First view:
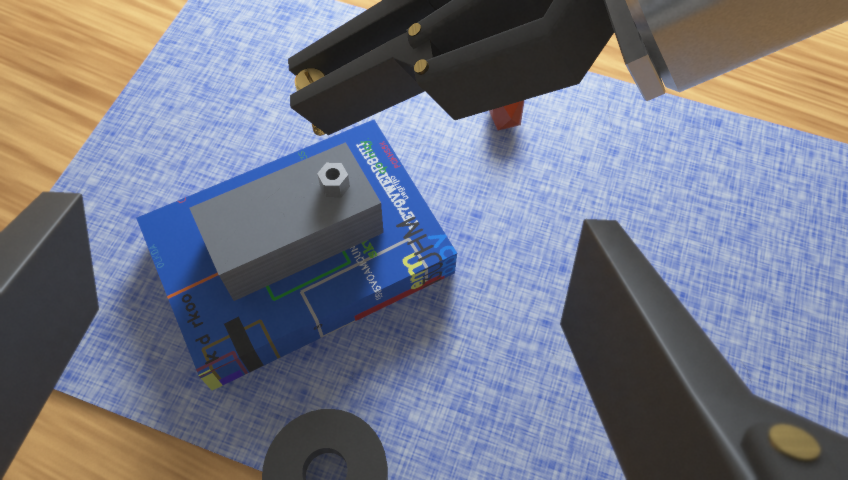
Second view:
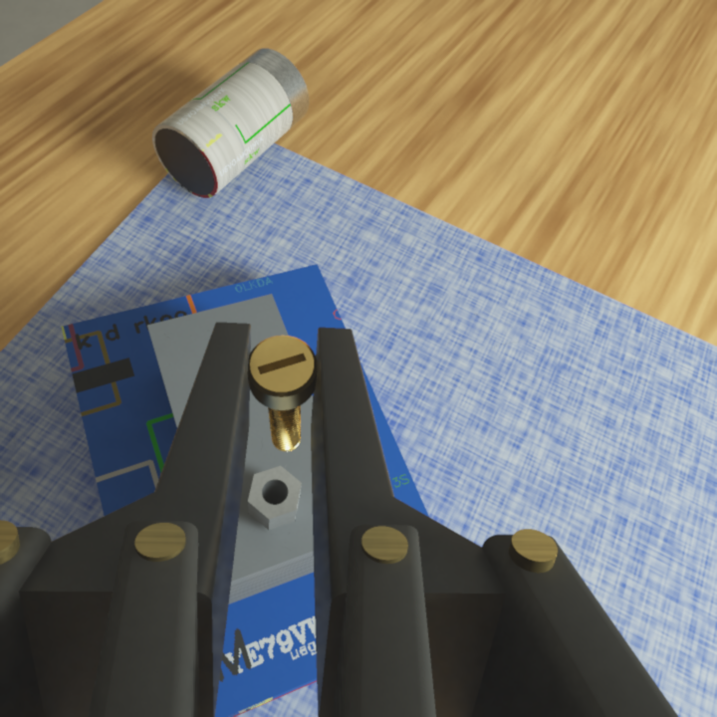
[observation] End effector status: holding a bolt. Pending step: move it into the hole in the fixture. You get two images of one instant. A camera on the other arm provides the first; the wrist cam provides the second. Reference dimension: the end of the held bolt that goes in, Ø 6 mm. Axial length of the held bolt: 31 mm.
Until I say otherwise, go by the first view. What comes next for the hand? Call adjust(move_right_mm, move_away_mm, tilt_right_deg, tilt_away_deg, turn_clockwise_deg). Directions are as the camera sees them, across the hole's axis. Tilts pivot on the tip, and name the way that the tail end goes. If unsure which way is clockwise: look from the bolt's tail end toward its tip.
adjust(1.5, -1.9, 0, 3, 0)
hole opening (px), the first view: (332, 174)
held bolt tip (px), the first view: (320, 130)
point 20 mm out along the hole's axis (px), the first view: (327, 146)
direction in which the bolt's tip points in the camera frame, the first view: [-0.02, 0.43, 0.90]
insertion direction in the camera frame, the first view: [-0.01, 0.47, 0.88]
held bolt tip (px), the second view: (286, 438)
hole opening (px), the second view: (275, 491)
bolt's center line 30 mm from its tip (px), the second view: (282, 367)
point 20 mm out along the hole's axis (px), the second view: (276, 462)
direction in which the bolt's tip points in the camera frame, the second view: [-0.08, 0.49, 0.87]
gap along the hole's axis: 29 mm
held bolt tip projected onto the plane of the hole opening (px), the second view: (282, 485)
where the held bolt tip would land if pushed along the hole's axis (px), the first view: (328, 171)
